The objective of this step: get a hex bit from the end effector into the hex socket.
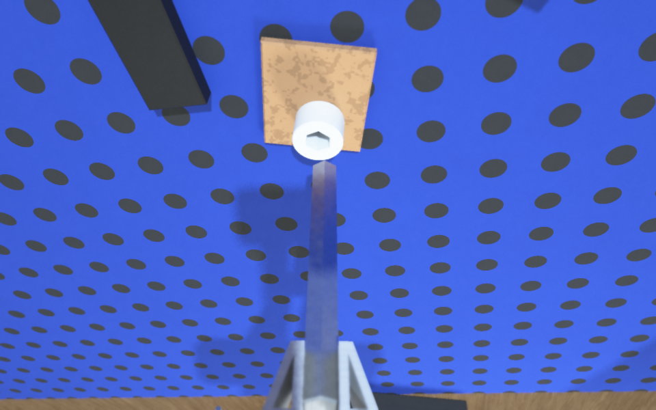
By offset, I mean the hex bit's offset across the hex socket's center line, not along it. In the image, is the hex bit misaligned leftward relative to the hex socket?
No
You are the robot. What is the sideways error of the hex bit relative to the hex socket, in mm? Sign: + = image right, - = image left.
+3.5 mm
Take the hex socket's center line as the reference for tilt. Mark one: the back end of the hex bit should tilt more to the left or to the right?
left
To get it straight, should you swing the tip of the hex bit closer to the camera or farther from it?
closer
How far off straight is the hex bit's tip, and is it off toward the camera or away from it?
6°, away from the camera
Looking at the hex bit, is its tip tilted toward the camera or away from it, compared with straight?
away
